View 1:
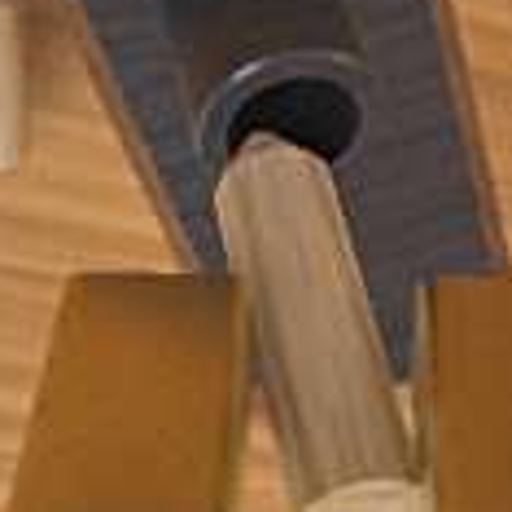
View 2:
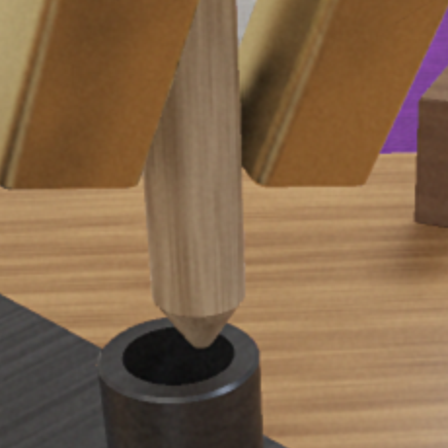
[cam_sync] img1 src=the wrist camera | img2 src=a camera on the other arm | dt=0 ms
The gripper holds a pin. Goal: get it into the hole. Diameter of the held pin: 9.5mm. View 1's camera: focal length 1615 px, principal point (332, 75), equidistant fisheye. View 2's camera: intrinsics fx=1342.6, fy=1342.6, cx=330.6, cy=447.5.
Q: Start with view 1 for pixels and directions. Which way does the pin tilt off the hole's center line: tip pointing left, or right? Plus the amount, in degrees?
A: 1 deg right
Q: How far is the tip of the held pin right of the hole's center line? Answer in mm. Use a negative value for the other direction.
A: -3.0
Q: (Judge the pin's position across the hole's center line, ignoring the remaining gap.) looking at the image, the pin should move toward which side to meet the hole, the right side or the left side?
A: the right side
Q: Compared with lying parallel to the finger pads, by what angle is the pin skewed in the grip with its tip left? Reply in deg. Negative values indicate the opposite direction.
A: +13
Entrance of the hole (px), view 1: (293, 129)
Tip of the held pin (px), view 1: (259, 140)
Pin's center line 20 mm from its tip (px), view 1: (310, 328)
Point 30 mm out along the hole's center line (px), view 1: (389, 419)
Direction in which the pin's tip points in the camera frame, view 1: [-0.22, -0.67, 0.71]
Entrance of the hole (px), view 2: (178, 354)
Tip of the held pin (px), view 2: (201, 342)
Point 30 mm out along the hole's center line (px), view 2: (154, 68)
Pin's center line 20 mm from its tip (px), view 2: (191, 159)
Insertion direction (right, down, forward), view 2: [0.00, 0.81, 0.58]
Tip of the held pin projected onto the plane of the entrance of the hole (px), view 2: (201, 344)
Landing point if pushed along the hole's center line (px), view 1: (259, 138)
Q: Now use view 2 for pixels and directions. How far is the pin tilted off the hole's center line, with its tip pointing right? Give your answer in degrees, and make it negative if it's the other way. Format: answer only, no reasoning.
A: -1
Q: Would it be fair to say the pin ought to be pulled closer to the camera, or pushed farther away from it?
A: pulled
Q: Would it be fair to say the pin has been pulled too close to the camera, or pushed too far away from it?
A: pushed
